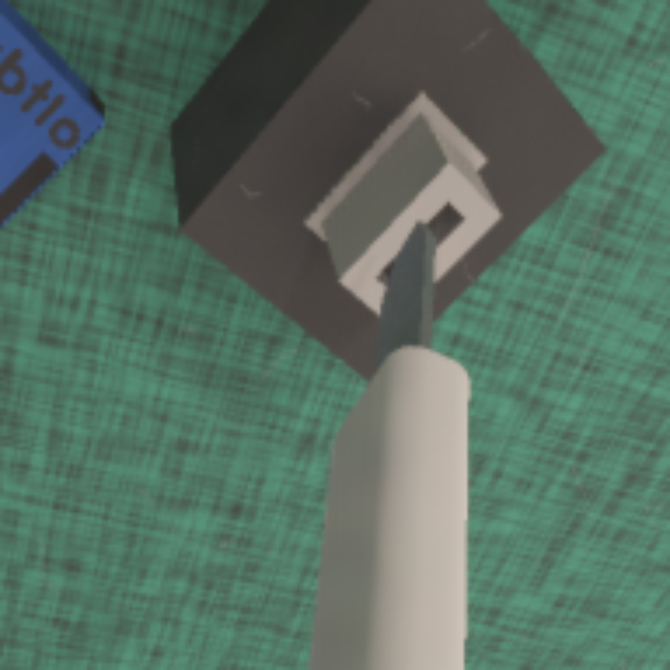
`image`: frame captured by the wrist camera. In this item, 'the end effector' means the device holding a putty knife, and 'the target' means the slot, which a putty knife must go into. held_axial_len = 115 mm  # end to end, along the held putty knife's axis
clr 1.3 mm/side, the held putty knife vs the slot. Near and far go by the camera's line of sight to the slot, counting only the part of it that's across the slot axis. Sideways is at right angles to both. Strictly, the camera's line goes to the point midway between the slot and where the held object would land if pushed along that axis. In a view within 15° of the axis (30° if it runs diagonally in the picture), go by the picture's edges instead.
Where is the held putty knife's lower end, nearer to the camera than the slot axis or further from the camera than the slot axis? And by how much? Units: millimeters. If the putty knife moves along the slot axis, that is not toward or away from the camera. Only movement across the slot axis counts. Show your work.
Tip at x=409, y=238, slot at x=419, y=248
Gap along the axis ≈ 12.4 mm
Pushed straight in, it lands at x=395, y=204
Its miss has a component of 50.3 px nearer to the camera
Scale that way ≈ 6.06 px/mm
Offset = 50.3 / 6.06 = 8.3 mm
Final answer: Nearer, 8.3 mm

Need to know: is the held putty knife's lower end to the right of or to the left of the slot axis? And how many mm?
Left, 0.8 mm

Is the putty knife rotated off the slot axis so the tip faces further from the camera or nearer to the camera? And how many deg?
Nearer, 5°

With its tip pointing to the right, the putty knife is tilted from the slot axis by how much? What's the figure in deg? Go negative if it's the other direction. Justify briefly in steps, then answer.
Tip at x=409, y=238
50 mm back along its center line: x=394, y=482
If it were straight, that would be at x=485, y=419
The difference has a component of 110.4 px to the left
At about 8.33 px/mm, that's 110.4 / 8.33 = 13.3 mm
Its rear end leans asin(13.3 / 50) = 15° that way, so its tip points to the right
Final answer: 15

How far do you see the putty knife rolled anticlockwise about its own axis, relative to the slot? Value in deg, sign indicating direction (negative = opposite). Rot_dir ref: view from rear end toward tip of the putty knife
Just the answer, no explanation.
18
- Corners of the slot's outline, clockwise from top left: x=447, y=201, x=465, y=218, x=392, y=293, x=374, y=277
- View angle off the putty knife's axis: 35°
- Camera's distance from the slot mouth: 20.5 cm
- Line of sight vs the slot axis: 27°
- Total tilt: 16°
